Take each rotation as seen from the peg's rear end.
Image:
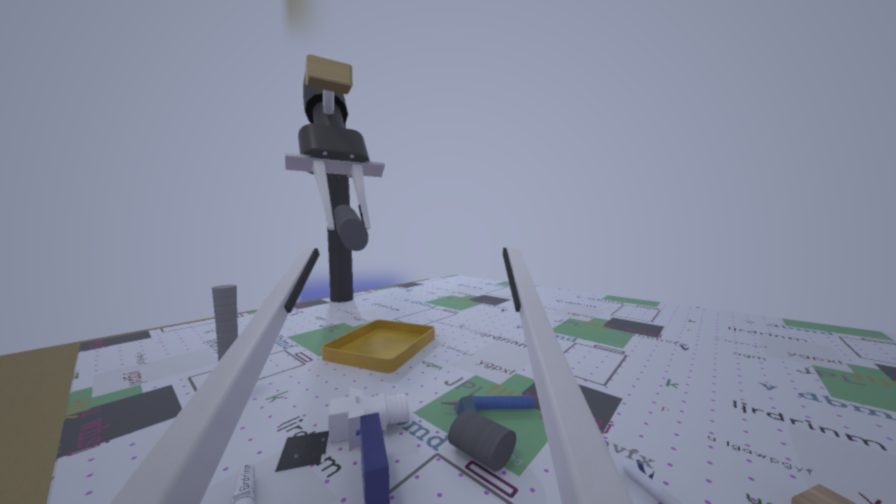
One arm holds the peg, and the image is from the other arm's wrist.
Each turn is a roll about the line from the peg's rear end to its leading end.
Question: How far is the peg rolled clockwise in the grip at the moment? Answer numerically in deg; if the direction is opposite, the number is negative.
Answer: 24
